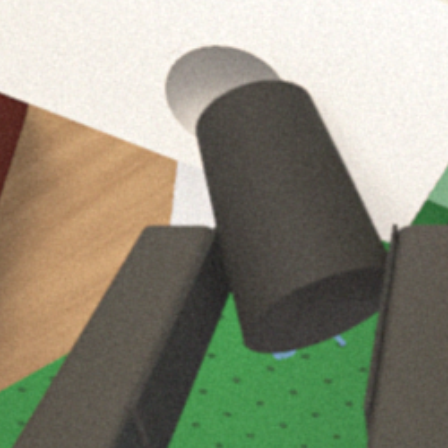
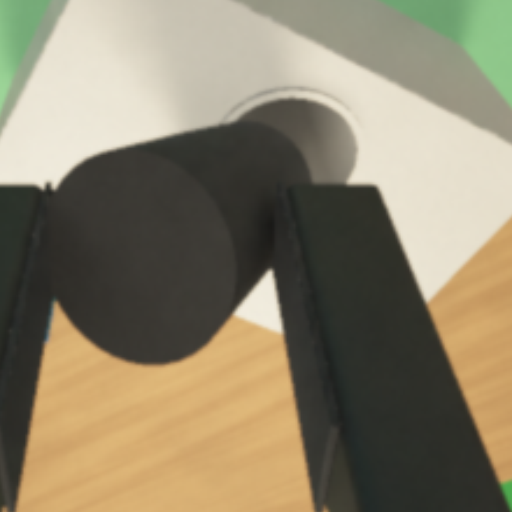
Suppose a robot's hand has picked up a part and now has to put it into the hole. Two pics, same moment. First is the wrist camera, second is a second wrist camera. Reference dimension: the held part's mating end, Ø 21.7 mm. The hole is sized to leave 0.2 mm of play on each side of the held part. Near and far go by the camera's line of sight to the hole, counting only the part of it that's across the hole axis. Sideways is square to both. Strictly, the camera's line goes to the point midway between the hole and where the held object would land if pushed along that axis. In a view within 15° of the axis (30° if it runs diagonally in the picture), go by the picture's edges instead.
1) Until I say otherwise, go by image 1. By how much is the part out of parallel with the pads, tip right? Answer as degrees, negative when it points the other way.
-26
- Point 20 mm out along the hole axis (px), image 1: [189, 169]
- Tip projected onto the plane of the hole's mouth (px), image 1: [266, 98]
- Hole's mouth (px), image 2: [287, 158]
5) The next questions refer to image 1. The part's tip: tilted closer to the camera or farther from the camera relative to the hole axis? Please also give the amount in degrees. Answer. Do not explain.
Closer, 6°
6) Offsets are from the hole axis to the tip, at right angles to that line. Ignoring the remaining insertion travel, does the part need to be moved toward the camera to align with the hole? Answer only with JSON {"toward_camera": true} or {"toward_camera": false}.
{"toward_camera": false}
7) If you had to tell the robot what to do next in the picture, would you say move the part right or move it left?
I'd say move it left.
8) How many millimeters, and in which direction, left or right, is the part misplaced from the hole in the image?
6 mm, right
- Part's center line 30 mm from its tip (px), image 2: [158, 241]
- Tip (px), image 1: [256, 119]
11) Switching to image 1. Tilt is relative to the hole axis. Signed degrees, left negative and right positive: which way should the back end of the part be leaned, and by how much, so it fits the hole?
-34°
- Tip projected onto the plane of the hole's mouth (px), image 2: [243, 160]
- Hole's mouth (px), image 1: [228, 100]
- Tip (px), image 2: [247, 186]
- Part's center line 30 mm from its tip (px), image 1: [311, 273]
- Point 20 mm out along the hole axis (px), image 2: [309, 245]
